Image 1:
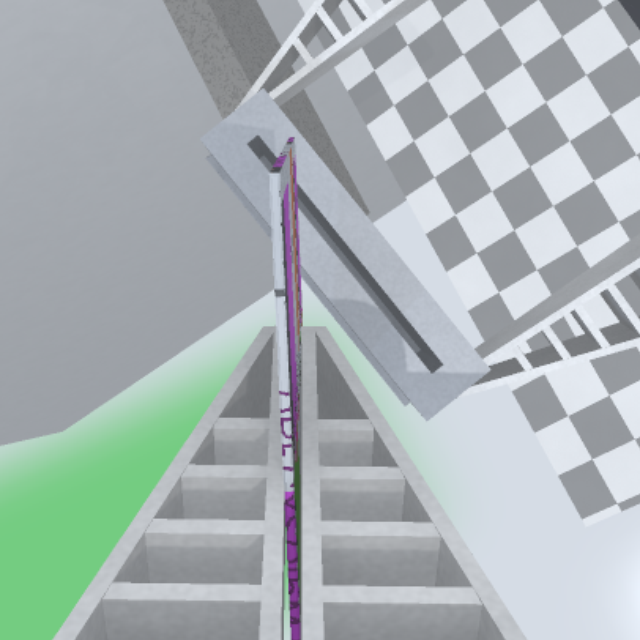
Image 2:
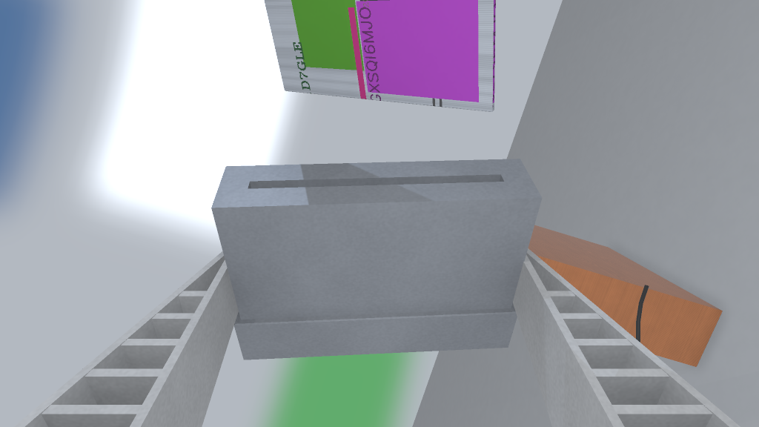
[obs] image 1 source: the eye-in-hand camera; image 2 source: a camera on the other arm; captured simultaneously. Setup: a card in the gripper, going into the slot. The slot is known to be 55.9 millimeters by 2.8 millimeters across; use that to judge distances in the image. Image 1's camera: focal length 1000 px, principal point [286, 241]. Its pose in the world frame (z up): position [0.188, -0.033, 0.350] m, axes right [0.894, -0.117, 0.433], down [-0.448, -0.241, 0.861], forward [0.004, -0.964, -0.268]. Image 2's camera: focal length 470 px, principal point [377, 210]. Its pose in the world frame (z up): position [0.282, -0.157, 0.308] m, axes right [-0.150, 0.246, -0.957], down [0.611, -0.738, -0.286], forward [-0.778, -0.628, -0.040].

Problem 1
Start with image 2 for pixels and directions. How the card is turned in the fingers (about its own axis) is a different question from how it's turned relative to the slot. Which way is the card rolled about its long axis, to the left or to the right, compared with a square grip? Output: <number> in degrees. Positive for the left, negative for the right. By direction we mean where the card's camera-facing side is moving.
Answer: -3
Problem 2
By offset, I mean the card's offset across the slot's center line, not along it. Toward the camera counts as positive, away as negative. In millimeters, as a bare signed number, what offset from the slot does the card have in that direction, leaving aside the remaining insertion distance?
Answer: -11.0
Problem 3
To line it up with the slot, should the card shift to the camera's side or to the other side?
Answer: the camera's side
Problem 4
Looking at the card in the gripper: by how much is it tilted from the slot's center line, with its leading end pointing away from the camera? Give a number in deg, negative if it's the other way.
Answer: -6
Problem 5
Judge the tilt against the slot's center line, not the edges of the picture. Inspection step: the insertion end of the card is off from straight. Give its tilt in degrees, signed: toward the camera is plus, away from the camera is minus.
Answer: 6°
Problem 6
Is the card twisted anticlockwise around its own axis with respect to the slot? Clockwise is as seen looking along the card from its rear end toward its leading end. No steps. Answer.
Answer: no
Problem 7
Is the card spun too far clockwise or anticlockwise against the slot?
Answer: clockwise
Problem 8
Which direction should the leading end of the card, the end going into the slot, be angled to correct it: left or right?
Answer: left
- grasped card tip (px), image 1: [299, 291]
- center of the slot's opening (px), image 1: [344, 253]
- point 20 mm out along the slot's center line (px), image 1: [350, 252]
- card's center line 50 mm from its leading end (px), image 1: [294, 367]
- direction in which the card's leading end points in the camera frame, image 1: [0.02, -0.14, 0.99]
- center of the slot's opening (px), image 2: [377, 181]
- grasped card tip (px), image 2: [375, 99]
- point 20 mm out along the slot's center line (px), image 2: [378, 96]
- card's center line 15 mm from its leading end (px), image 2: [366, 28]
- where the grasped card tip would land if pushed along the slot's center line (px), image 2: [375, 155]
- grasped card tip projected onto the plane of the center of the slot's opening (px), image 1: [298, 289]
